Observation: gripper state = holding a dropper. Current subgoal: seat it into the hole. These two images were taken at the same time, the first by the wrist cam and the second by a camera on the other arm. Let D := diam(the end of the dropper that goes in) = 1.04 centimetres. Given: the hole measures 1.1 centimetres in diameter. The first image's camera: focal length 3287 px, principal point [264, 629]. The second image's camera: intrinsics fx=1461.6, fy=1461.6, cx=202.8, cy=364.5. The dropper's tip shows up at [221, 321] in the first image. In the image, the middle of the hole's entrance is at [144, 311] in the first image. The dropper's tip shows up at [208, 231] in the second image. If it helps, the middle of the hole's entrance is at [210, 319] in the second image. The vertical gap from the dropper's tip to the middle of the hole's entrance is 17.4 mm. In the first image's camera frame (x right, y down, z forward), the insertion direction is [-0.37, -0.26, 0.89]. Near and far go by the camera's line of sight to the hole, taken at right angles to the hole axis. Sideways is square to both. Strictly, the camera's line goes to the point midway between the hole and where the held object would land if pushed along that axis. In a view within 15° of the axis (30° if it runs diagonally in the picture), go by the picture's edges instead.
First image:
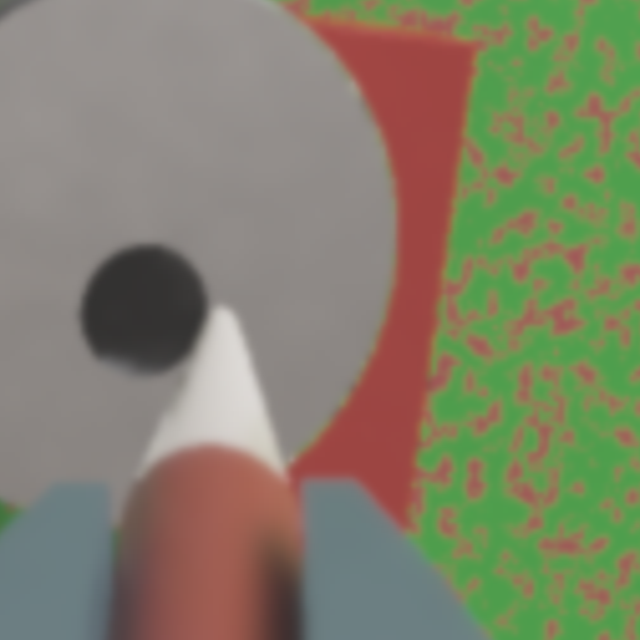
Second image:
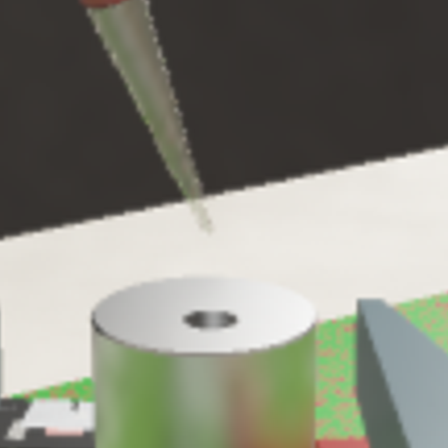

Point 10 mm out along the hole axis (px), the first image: [187, 333]
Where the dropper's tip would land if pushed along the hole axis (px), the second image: [208, 315]
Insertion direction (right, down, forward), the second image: [0.00, 0.93, 0.38]
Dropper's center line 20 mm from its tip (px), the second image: [171, 140]
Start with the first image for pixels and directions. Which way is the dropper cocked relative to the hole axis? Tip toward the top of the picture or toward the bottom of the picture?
Up
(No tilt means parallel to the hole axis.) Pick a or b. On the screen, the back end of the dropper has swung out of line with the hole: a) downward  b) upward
a
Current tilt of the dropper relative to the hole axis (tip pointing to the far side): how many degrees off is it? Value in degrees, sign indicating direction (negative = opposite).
17
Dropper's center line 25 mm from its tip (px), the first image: [216, 414]
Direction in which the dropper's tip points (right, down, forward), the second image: [0.34, 0.80, 0.49]
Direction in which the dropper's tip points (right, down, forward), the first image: [0.00, -0.34, 0.94]
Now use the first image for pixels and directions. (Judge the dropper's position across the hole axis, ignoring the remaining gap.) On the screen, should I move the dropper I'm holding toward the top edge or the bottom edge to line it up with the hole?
bottom
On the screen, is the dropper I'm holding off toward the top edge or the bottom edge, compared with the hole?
top
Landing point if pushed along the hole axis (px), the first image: [144, 283]
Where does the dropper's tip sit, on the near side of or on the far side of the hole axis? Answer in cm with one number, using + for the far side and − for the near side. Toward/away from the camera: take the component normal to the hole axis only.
-0.10
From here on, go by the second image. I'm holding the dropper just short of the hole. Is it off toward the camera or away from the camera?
It's off away from the camera.
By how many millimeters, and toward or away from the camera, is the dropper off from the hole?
2.2 mm away from the camera.
